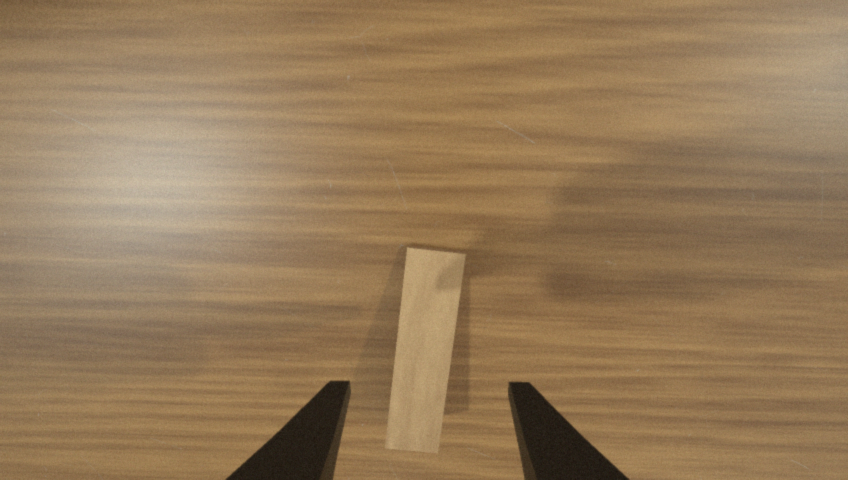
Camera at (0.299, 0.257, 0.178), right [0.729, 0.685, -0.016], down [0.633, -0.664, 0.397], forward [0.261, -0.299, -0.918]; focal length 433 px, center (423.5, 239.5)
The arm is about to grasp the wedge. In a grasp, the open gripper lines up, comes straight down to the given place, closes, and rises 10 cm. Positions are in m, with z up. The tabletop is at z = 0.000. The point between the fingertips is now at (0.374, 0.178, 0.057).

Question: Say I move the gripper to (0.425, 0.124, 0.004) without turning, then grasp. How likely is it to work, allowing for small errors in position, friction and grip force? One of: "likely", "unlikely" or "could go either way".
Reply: could go either way

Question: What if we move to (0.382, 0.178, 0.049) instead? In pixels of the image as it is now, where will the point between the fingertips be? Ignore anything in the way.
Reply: (445, 382)

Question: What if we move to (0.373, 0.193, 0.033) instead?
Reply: (455, 321)

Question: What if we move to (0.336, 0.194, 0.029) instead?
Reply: (388, 255)
